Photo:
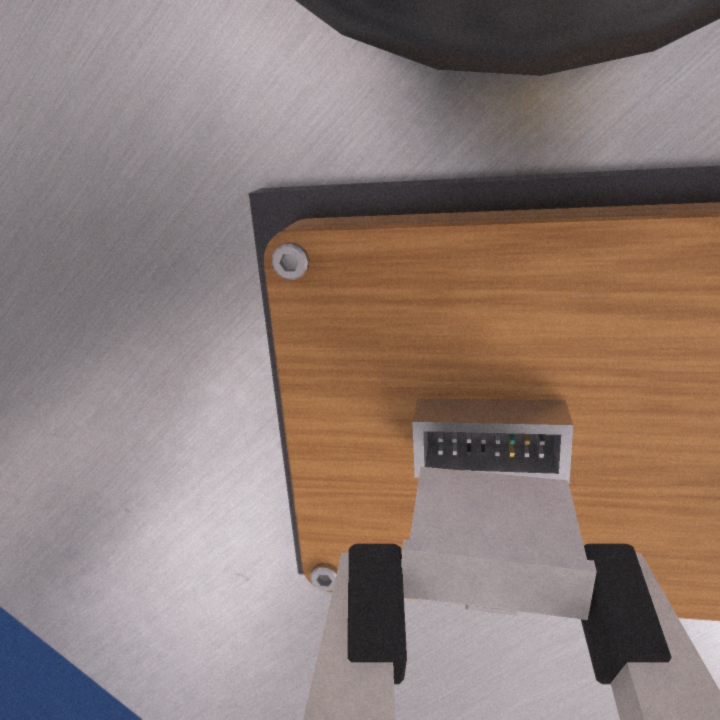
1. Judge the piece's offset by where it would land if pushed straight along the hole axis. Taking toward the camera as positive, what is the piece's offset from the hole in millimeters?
-2.0 mm

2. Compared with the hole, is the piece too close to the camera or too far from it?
Too far

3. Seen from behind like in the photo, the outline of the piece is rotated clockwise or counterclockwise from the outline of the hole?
clockwise

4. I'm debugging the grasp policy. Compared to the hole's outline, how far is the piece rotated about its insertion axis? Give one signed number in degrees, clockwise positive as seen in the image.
4°

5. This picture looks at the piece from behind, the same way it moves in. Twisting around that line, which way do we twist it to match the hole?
Counterclockwise.
